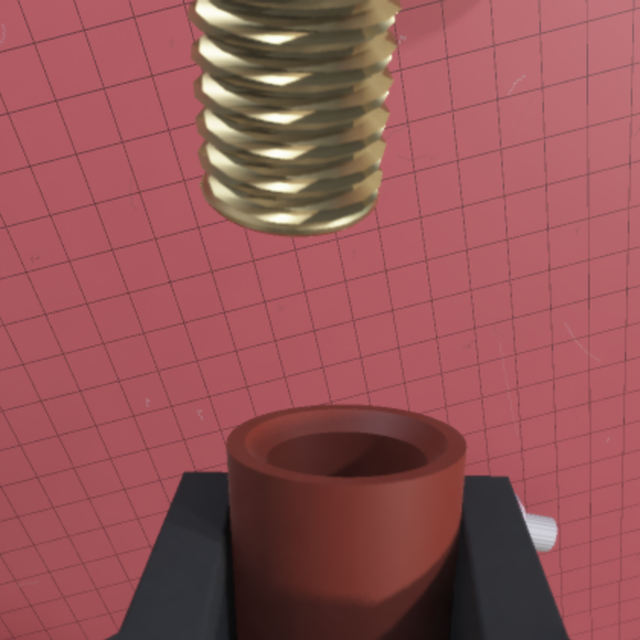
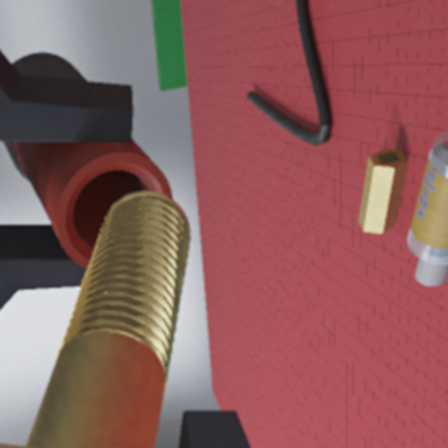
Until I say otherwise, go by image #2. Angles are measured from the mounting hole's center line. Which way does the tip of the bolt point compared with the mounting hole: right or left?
Right
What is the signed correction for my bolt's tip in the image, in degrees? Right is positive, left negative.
-22°
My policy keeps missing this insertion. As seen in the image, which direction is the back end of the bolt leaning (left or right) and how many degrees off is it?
Left, 22 degrees
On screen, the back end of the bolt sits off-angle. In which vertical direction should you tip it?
Up
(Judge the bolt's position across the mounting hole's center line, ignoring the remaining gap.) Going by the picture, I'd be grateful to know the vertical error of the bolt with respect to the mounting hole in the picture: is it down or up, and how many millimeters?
Up, 5 mm
